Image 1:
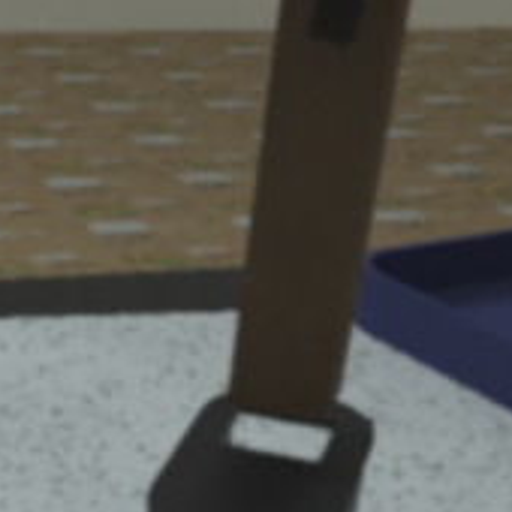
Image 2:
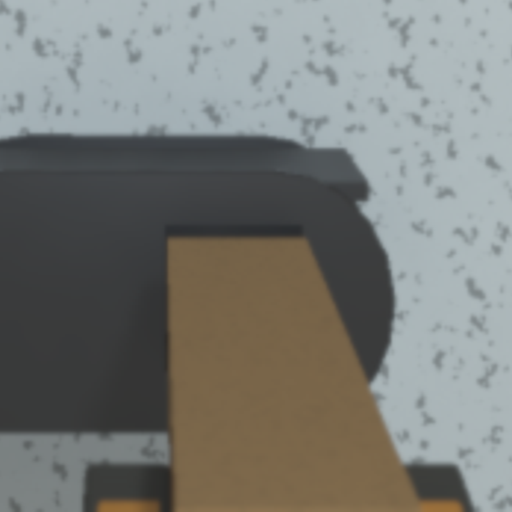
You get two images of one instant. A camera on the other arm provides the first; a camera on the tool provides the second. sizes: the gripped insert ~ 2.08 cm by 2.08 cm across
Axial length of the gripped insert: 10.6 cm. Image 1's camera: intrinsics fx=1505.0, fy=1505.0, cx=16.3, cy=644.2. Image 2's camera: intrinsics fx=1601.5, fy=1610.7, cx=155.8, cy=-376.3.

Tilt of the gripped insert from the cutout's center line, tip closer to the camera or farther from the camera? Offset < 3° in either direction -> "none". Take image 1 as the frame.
none
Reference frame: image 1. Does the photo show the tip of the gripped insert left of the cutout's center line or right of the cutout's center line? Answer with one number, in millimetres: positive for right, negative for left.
0.1
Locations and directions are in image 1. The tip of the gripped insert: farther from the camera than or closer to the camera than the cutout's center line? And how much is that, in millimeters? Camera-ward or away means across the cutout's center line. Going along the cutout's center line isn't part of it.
0.1 mm farther
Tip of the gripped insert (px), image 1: (284, 395)
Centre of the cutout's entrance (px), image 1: (278, 431)
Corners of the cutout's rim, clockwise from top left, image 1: (241, 404), (336, 422), (318, 461), (219, 441)
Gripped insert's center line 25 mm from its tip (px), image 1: (302, 281)
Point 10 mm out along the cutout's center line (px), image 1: (285, 388)
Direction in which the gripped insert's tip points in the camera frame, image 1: [-0.05, 0.84, 0.54]
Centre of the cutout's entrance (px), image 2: (233, 297)
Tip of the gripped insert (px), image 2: (237, 312)
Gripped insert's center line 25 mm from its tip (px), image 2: (246, 361)
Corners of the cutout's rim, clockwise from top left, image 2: (165, 225), (301, 225), (303, 370), (165, 370)
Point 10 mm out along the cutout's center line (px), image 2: (236, 314)
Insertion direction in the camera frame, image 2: [0.01, 0.16, 0.99]
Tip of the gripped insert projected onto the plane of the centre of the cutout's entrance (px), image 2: (234, 298)
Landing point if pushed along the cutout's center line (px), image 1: (279, 431)
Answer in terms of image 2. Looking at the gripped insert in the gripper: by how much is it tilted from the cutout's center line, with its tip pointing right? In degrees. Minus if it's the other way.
0
